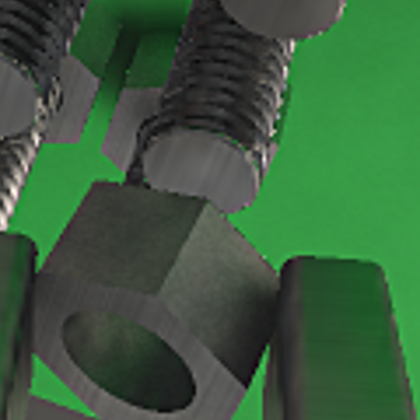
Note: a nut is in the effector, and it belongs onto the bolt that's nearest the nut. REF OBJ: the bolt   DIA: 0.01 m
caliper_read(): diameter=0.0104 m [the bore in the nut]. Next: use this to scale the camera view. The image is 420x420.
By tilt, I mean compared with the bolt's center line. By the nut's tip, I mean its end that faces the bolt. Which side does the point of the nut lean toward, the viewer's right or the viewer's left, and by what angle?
The viewer's right, 11°
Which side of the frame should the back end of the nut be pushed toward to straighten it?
Right
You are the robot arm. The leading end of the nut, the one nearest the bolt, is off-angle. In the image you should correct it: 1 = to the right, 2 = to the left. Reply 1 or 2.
2
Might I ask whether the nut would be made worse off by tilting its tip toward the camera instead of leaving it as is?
Yes
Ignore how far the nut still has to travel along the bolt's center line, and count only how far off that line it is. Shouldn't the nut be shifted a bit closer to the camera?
No
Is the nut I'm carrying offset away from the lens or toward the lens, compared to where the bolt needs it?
It's offset toward the lens.
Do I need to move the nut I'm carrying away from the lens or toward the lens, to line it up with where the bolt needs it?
I need to move it away from the lens.
